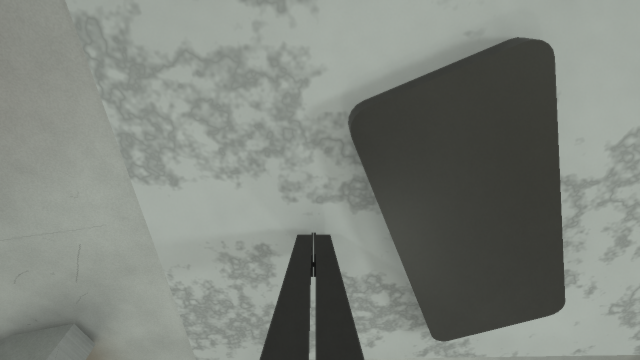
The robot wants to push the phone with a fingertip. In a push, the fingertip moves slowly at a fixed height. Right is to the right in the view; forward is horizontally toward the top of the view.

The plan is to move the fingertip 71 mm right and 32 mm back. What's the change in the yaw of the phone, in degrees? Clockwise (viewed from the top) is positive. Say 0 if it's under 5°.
-19

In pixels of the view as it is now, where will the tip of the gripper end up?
[449, 289]

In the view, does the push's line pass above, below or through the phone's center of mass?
Below it
